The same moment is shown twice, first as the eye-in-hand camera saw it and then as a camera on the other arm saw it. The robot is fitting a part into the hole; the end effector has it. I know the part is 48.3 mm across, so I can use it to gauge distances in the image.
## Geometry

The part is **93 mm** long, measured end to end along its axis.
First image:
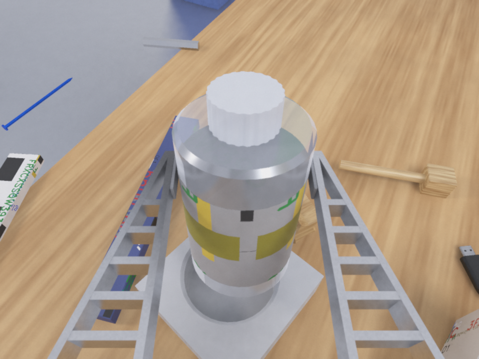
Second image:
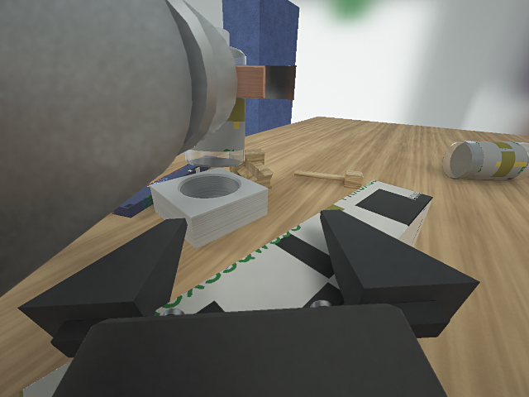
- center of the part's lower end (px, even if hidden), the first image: (240, 252)
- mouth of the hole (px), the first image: (230, 272)
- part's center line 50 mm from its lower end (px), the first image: (242, 185)
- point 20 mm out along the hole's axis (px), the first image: (229, 257)
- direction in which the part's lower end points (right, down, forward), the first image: [-0.01, 0.70, 0.72]
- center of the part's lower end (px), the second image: (215, 162)
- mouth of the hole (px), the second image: (210, 184)
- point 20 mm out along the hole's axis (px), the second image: (208, 162)
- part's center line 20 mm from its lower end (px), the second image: (215, 137)
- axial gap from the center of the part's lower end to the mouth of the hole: 19.7 mm
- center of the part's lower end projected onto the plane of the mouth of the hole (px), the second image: (217, 183)
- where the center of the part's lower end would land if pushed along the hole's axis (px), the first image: (240, 267)

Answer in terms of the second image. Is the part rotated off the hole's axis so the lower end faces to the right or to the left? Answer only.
left

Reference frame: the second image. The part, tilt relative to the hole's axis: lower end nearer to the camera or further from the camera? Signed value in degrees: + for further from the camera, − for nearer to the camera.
-7
